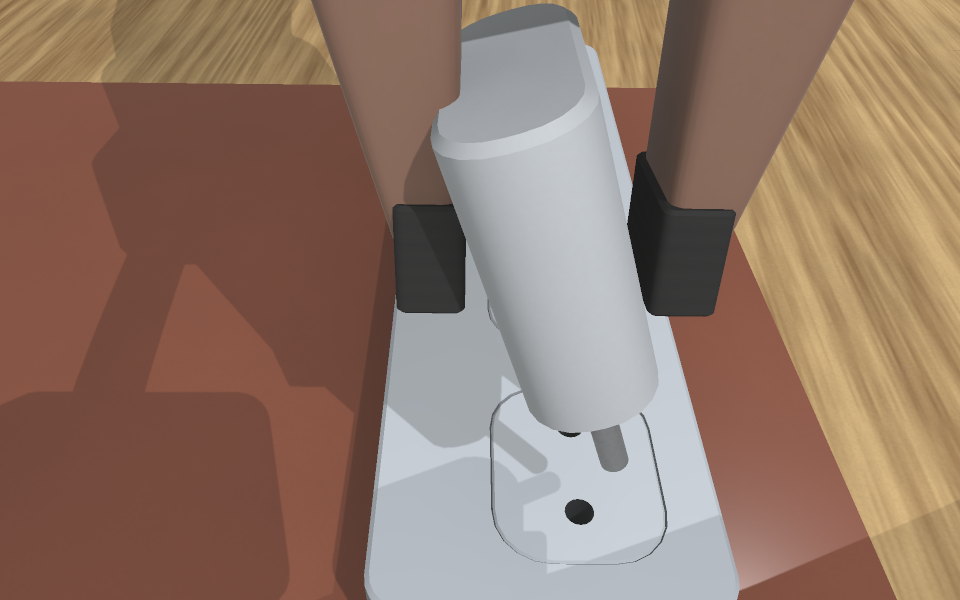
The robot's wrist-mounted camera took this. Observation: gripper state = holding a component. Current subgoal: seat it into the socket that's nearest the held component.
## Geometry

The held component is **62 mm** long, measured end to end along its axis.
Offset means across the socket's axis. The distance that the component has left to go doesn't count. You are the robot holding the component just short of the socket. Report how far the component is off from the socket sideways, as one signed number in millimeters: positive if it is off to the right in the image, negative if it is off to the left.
+4 mm
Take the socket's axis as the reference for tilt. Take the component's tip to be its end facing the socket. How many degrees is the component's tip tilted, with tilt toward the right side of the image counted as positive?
18°
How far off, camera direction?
4 mm too close to the camera.
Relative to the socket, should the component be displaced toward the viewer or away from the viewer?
Away from the viewer
